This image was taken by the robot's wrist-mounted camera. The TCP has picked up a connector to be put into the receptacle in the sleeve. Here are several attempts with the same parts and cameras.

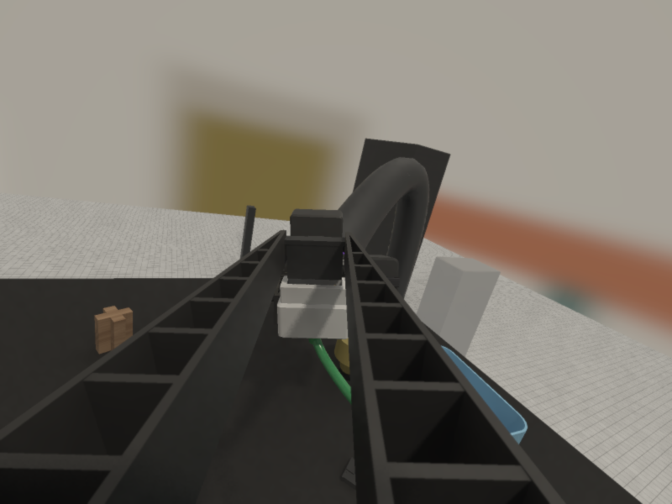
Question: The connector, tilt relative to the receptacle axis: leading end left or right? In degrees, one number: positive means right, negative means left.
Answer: 0.0
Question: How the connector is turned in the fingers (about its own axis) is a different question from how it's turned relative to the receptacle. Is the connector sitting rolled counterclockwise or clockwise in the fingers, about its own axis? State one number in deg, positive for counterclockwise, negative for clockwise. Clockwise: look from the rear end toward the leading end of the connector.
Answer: 0.0
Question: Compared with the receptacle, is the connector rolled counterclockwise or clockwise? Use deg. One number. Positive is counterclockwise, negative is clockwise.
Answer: 0.0
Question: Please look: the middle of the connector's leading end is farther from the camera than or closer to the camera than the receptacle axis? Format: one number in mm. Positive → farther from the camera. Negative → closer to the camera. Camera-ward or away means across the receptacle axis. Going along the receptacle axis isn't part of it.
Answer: 0.0

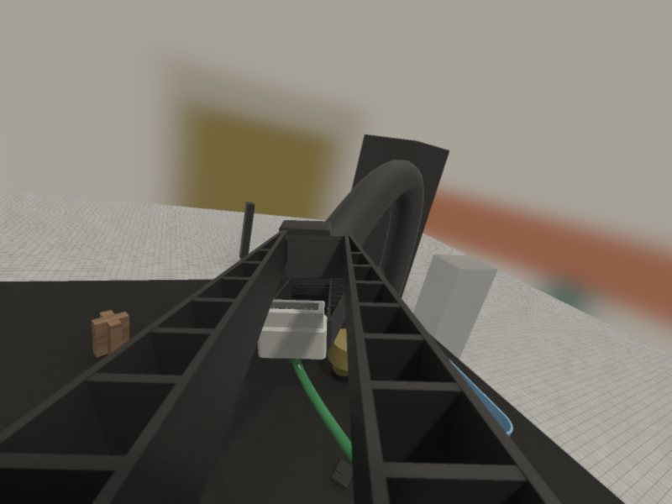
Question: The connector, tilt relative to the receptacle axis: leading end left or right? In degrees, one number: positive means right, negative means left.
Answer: -1.0
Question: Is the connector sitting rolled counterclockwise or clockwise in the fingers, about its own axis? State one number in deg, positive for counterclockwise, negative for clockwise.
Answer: 8.8
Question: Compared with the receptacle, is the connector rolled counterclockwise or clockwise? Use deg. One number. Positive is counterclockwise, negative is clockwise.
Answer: 9.0
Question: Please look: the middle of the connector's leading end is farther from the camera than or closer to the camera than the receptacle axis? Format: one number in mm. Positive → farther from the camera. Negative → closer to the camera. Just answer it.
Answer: -8.0

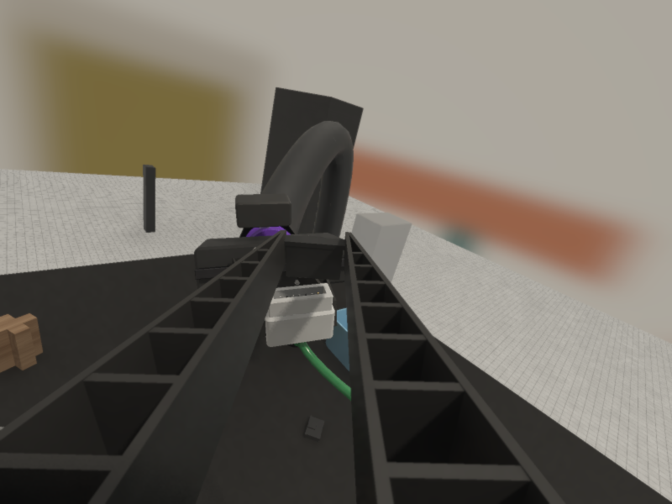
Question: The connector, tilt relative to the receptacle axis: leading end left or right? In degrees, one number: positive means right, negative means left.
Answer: -0.7
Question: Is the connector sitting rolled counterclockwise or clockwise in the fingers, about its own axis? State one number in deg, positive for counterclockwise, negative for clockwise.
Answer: -0.2
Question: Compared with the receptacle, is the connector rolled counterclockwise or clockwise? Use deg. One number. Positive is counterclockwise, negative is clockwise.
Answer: -16.2
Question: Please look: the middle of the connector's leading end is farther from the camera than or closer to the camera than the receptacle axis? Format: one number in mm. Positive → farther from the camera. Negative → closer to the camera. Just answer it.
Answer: -0.7

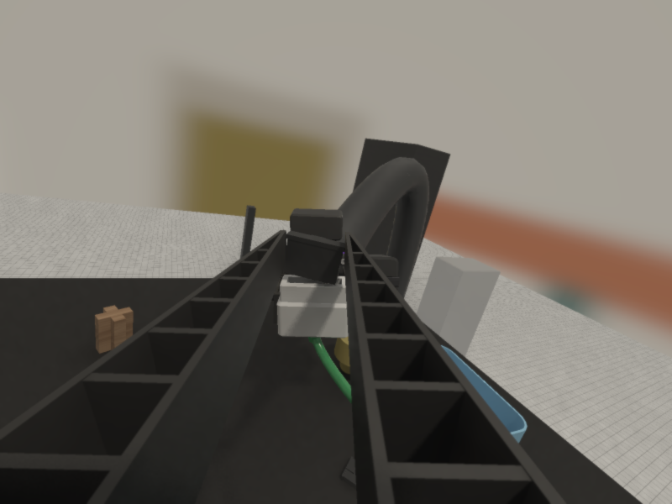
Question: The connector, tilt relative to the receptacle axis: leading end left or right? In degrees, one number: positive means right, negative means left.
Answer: -9.1
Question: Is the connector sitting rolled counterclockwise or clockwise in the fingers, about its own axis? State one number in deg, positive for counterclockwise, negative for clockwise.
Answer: -8.5
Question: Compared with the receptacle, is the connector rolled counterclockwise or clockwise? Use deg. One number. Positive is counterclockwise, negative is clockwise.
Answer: -8.5
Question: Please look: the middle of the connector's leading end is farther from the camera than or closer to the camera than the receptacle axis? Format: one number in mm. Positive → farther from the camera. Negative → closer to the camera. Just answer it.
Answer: -0.5

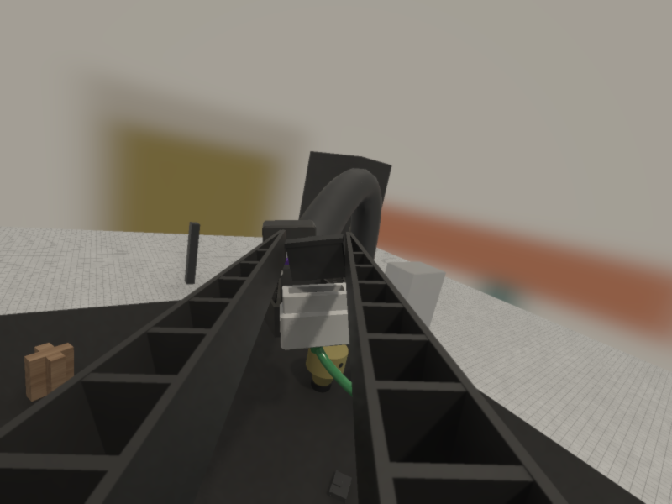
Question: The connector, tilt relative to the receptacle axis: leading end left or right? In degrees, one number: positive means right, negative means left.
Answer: 9.2
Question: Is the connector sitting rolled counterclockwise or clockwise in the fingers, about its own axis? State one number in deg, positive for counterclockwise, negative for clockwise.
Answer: -5.8
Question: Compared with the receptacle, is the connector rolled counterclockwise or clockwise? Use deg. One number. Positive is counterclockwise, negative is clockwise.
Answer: -16.2
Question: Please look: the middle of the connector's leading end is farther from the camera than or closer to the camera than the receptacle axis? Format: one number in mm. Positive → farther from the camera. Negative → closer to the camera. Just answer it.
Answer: 1.7

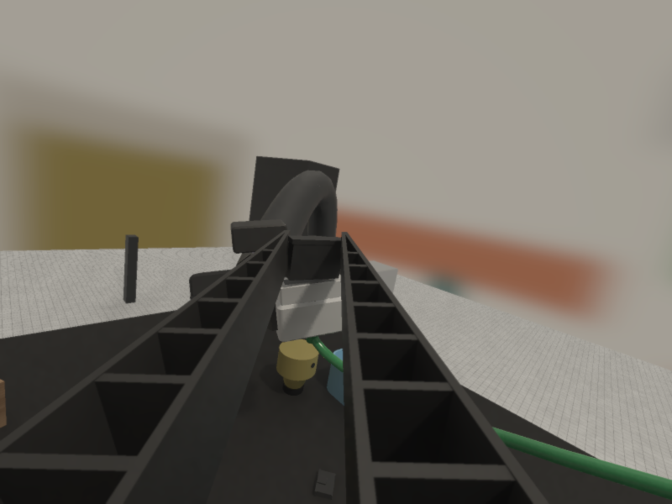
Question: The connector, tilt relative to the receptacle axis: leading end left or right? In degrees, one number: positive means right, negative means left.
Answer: -8.8
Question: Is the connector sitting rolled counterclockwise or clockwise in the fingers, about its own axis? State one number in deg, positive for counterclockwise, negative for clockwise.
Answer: 28.5
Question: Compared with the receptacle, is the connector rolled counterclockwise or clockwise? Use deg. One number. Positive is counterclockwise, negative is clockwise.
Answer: 8.4
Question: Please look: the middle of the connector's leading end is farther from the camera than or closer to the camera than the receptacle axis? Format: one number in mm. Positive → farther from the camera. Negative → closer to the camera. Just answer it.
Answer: -2.7

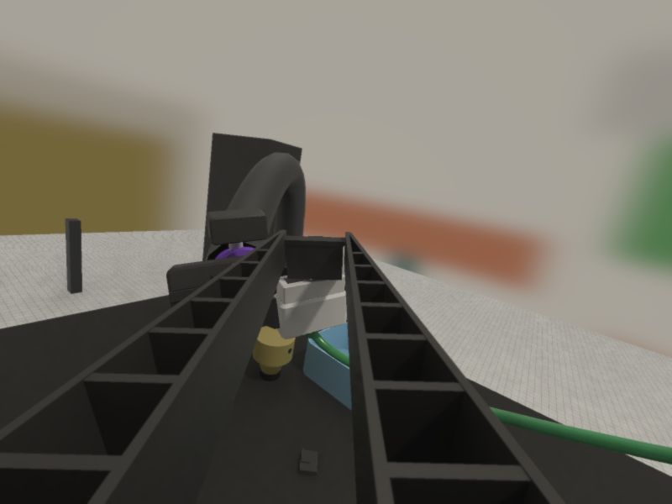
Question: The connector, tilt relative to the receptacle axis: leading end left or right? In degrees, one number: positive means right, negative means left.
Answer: 0.0
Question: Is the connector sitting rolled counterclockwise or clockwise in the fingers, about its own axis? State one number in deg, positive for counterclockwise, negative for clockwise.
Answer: 0.0
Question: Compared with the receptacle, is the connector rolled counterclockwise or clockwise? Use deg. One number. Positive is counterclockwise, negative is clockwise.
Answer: -27.2
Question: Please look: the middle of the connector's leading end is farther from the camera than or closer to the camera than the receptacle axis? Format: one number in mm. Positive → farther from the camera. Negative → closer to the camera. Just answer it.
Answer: -3.3

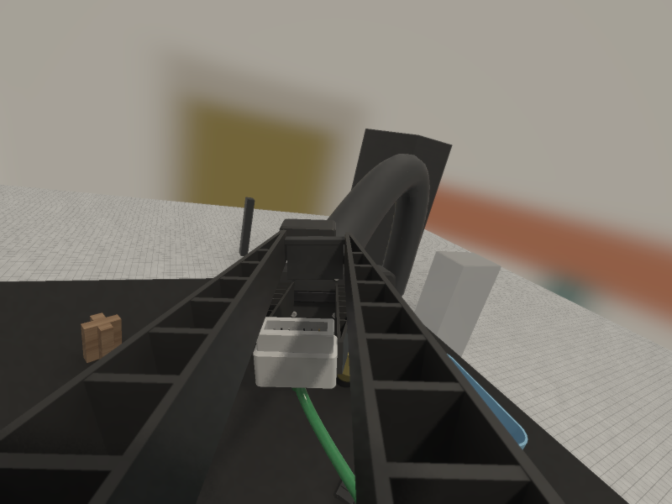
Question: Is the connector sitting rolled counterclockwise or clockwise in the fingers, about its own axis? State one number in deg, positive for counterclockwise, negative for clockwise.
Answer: 3.9
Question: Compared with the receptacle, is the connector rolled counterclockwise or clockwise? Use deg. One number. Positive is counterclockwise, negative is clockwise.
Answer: 3.9
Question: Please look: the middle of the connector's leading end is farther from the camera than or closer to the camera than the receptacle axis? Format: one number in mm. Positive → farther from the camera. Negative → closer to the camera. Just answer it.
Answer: 19.5
